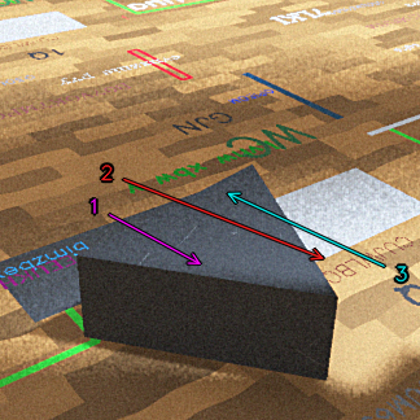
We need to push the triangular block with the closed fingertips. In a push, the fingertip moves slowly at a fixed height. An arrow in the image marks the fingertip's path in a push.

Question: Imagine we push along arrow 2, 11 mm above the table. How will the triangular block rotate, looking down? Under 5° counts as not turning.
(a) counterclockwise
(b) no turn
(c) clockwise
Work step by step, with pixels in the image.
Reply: The push goes from (123, 179) to (322, 258).
In the image, it goes mostly right.
The center of mass is at (221, 272).
The push's line passes above the center of mass.
Pushing right, above the center of mass, turns it clockwise.
Answer: c
